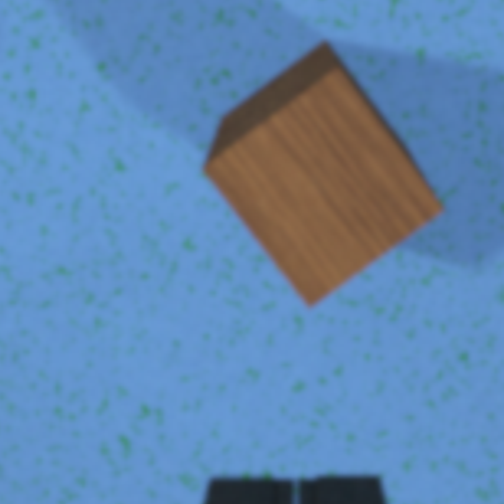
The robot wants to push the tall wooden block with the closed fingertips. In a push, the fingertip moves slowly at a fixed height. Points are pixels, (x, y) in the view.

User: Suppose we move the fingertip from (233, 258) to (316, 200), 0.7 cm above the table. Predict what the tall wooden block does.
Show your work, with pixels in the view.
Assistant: In the view, it goes mostly right.
The center of mass is at (318, 156). Projected to the push's height, it's at (315, 136).
The push's line passes below the center of mass.
Pushing right, below the center of mass, turns it counterclockwise.
Answer: It slides, and turns counterclockwise by about 40° (seen from above).
